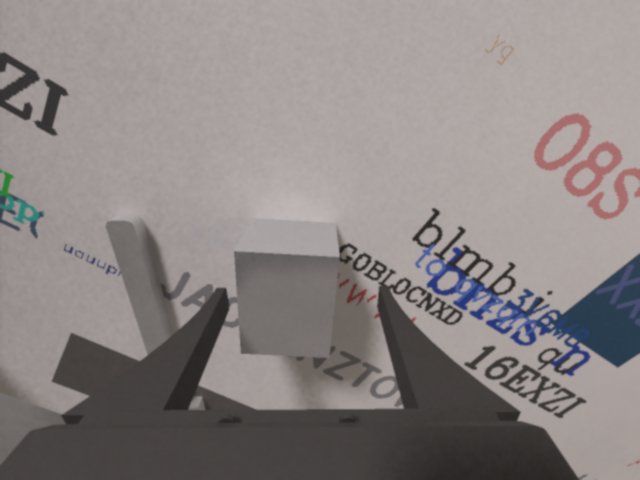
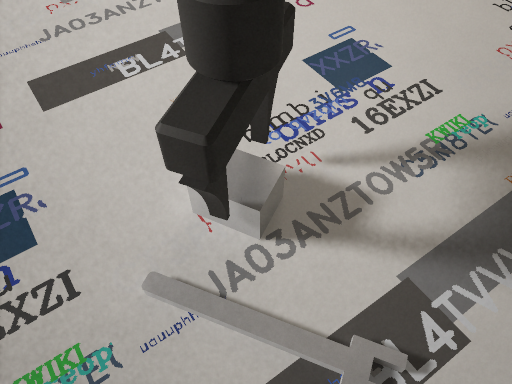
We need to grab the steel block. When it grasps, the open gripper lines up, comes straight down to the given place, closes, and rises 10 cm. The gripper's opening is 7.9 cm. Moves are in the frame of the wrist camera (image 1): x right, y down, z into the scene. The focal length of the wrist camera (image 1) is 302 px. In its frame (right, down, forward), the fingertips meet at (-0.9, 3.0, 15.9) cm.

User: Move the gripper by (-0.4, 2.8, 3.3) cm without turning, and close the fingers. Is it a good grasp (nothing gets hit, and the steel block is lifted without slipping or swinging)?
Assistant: No
